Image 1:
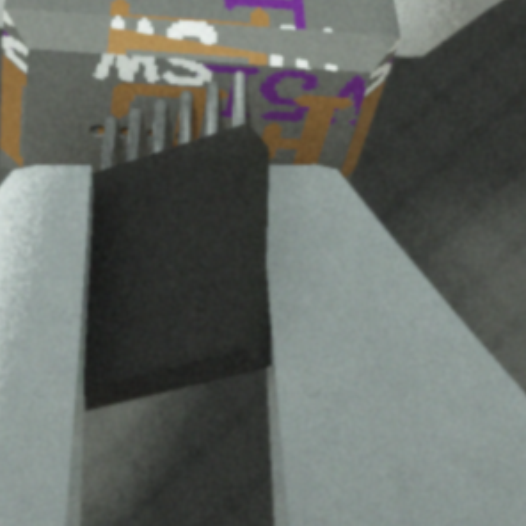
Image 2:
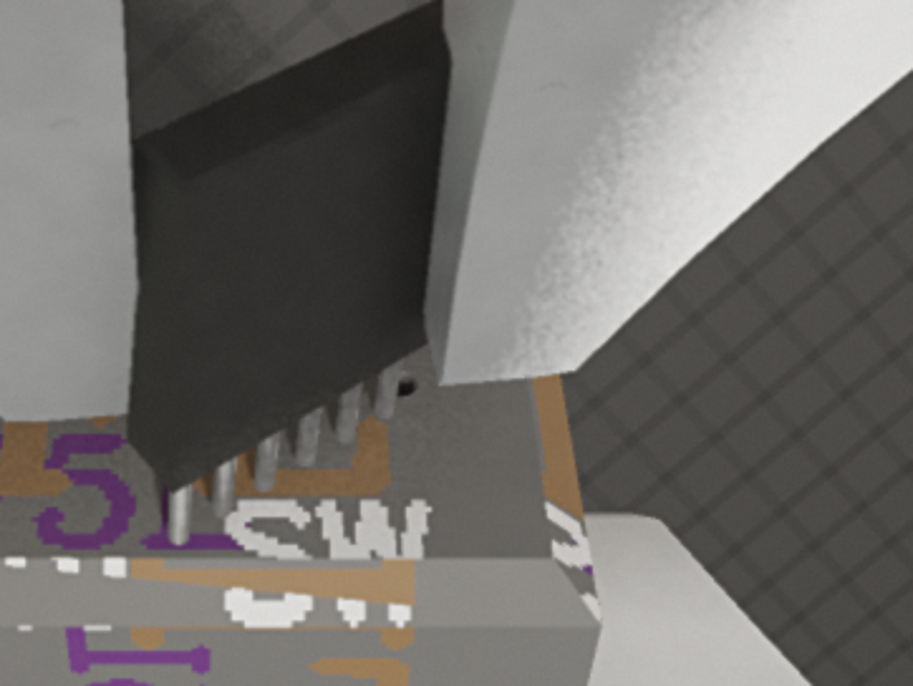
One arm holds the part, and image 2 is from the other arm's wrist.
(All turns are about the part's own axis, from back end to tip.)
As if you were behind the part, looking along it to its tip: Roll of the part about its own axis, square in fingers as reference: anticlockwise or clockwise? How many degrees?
anticlockwise, 31°
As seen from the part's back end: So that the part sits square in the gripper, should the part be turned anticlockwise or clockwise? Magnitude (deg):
clockwise, 31°
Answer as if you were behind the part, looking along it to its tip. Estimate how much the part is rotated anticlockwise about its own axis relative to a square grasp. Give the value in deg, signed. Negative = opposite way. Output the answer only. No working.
31
